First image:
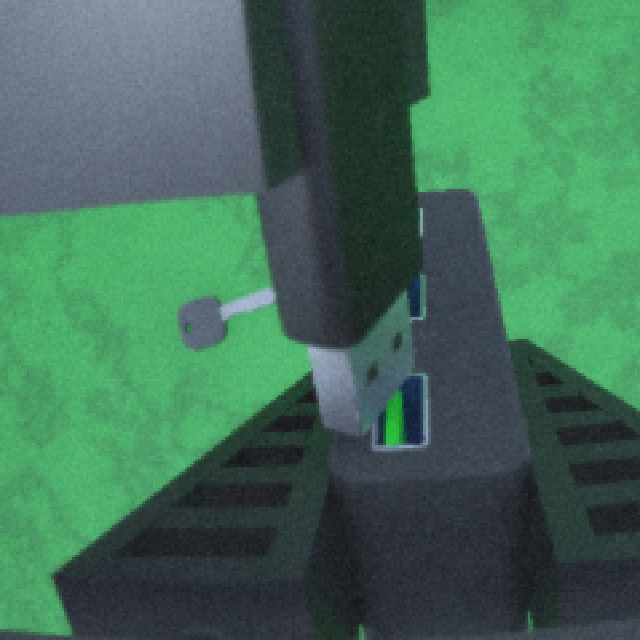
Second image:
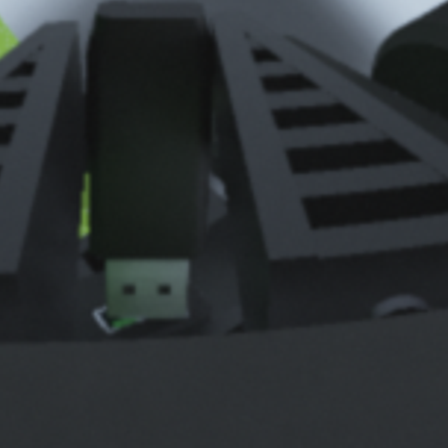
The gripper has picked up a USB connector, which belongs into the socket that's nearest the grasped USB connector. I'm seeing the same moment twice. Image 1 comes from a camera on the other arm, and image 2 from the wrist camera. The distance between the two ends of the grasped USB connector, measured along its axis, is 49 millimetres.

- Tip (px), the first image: [371, 396]
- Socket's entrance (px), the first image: [400, 409]
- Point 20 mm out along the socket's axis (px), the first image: [381, 231]
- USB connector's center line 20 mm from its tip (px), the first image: [346, 224]
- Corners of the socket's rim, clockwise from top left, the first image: [379, 378], [423, 375], [425, 444], [375, 447]
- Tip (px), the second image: [146, 309]
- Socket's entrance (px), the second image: [138, 308]
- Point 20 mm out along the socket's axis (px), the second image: [127, 205]
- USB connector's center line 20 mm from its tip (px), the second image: [147, 200]
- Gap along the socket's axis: 0.0019 m
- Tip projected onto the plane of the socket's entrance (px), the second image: [147, 318]
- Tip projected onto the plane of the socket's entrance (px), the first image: [373, 411]
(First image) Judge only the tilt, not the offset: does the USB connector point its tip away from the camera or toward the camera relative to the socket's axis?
Away
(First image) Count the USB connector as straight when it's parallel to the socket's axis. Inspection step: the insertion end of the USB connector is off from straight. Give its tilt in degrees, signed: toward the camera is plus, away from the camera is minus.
-6°
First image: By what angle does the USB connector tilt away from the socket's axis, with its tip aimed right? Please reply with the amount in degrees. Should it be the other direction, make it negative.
1
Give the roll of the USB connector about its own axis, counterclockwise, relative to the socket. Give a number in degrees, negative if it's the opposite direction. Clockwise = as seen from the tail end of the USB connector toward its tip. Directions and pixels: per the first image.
-26
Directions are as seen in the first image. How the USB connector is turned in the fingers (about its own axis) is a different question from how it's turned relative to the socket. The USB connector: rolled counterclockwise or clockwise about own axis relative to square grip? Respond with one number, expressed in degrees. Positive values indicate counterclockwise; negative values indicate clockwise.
0
